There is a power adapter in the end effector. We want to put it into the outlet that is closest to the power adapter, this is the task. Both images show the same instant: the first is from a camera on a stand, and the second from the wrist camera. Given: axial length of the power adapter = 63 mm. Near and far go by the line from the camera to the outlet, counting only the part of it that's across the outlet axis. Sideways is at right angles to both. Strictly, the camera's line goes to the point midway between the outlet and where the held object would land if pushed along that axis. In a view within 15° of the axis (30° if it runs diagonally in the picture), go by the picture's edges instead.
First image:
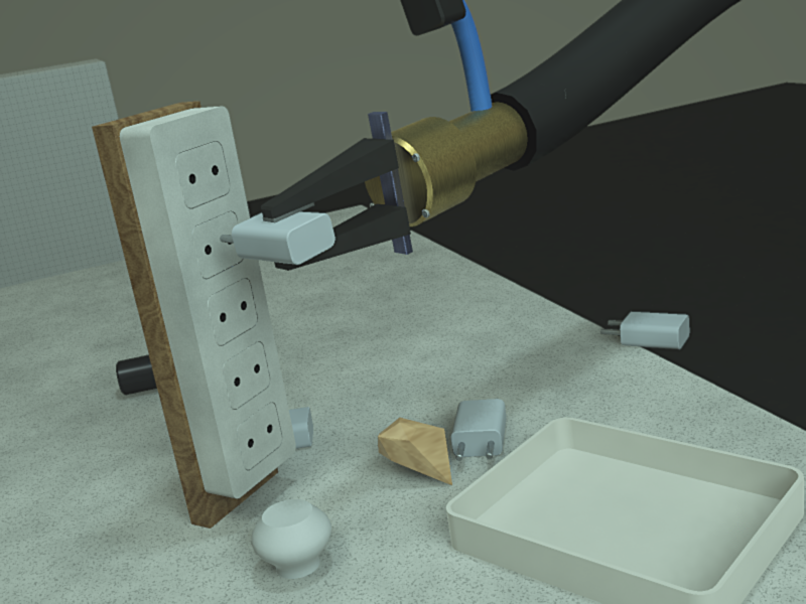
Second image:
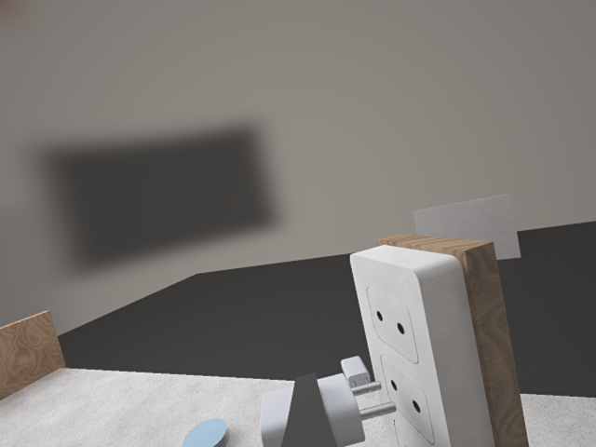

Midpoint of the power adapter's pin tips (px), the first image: (235, 232)
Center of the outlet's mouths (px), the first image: (219, 244)
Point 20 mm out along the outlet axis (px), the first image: (246, 245)
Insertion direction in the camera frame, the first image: [-0.86, -0.05, 0.51]
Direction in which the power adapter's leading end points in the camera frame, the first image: [-0.75, -0.10, 0.66]
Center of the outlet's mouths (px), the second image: (404, 395)
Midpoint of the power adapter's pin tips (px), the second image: (387, 394)
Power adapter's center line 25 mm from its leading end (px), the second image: (339, 407)
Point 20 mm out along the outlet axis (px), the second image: (371, 409)
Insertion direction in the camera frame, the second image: [0.94, -0.23, 0.25]
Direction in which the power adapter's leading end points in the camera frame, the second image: [0.98, -0.21, 0.06]
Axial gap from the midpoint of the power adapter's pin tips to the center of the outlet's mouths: 11.1 mm
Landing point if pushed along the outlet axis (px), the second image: (405, 386)
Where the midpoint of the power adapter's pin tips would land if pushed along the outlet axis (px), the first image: (220, 231)
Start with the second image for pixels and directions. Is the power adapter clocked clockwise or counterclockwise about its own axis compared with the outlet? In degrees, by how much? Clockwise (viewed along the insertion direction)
Counterclockwise, 4°
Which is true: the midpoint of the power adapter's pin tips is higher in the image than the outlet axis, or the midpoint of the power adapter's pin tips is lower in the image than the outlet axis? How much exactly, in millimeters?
Higher, 3.1 mm
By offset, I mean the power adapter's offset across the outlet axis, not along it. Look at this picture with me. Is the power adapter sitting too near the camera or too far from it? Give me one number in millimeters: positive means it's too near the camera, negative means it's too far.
+6.7 mm
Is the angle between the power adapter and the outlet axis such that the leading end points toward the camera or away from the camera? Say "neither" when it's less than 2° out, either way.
Toward
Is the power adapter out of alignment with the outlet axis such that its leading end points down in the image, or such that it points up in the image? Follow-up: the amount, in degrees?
Down, 7°
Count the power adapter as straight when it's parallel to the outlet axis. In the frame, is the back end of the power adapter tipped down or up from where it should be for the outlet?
up
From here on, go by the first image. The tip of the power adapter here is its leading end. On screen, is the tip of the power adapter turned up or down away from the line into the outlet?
up
